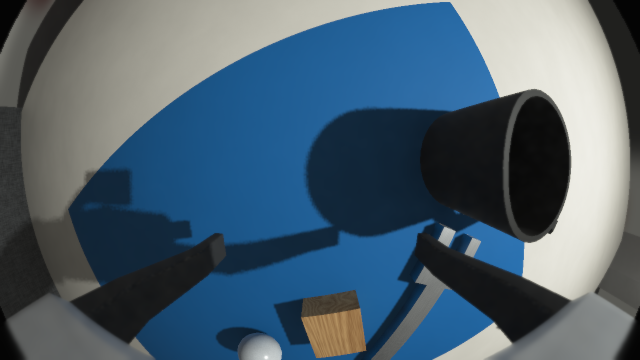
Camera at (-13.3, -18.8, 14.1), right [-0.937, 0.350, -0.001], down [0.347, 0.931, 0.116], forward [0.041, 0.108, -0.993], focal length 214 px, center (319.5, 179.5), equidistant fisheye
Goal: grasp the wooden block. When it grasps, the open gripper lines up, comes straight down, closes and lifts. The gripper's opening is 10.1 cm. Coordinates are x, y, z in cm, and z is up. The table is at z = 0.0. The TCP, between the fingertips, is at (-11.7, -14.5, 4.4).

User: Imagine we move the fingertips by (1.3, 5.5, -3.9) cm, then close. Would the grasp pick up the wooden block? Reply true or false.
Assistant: false
